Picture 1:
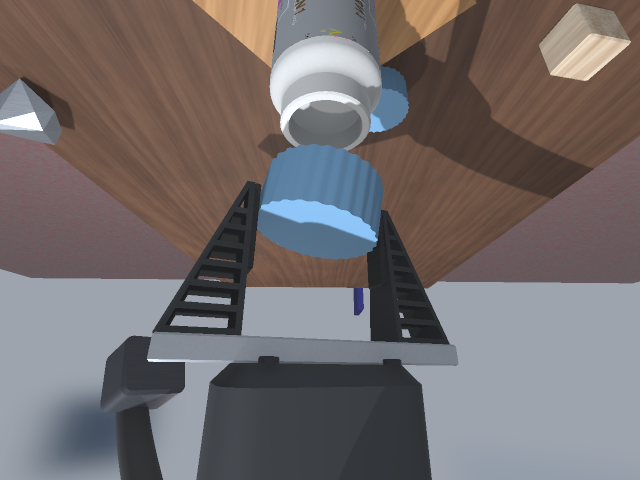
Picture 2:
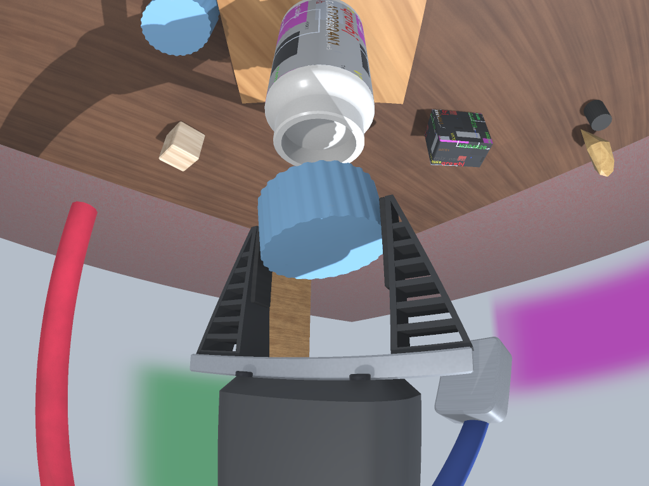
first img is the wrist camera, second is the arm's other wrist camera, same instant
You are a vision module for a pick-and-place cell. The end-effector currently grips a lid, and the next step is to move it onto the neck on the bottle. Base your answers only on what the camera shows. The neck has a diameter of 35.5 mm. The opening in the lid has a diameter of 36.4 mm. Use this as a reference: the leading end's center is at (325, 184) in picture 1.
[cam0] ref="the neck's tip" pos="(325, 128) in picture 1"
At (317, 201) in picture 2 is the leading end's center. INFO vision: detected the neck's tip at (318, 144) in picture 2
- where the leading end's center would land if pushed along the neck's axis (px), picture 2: (318, 145)
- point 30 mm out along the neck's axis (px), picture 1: (325, 195)
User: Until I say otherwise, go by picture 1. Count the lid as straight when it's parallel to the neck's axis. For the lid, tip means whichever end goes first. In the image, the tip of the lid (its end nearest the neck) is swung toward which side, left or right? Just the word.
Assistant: right
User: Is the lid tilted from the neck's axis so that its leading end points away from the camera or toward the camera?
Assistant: away
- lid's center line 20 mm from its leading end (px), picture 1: (314, 233)
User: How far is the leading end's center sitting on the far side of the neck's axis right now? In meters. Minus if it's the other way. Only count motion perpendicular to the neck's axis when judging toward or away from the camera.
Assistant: -0.0001
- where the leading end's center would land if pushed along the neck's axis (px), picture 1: (325, 128)
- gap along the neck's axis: 0.0257 m
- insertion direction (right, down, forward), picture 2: [0.01, -0.92, 0.40]
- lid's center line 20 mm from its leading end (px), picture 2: (326, 252)
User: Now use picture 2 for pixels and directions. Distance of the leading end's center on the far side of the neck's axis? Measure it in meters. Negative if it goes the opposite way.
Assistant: +0.0001
